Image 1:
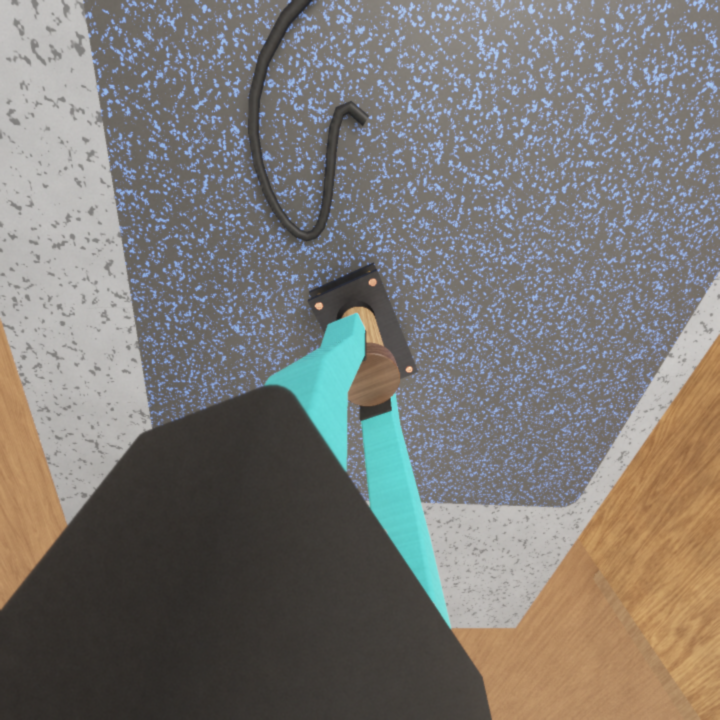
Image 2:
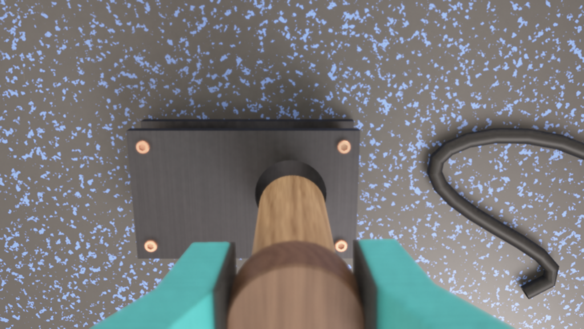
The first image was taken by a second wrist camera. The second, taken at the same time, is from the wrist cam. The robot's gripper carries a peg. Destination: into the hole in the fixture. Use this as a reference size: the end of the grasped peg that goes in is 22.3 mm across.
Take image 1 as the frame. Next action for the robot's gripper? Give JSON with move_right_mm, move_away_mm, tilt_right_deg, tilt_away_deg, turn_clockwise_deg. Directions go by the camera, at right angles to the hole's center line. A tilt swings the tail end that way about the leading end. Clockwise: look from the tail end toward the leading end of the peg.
{"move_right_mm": -0.9, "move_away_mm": 0.7, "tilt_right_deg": 0, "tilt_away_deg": 0, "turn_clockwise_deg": 0}
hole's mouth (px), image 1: [356, 319]
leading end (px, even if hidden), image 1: [358, 322]
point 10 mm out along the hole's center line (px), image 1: [357, 325]
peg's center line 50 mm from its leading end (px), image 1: [365, 358]
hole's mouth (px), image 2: [290, 194]
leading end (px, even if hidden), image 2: [292, 204]
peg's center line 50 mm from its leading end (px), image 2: [294, 275]
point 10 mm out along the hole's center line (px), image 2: [290, 204]
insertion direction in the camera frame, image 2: [0.00, -0.27, 0.96]
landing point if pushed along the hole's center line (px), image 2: [291, 197]
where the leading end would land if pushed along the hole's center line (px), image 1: [357, 317]
